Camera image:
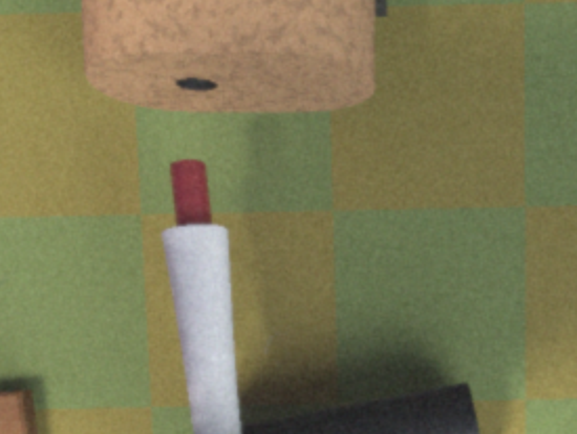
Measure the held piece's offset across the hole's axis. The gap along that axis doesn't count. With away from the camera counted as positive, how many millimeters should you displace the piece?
3 mm

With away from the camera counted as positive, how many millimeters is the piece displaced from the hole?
-3 mm

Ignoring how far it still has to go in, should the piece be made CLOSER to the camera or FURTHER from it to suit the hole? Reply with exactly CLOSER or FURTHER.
FURTHER

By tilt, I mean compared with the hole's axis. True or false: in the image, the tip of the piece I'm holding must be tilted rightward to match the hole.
True

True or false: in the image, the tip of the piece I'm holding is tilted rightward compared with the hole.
False

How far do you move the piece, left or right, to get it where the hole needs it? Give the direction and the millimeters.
2 mm right

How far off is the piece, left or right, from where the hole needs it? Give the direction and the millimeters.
2 mm left

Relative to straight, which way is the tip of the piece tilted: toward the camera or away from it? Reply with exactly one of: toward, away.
away

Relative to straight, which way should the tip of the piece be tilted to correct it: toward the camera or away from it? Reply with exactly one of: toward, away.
toward
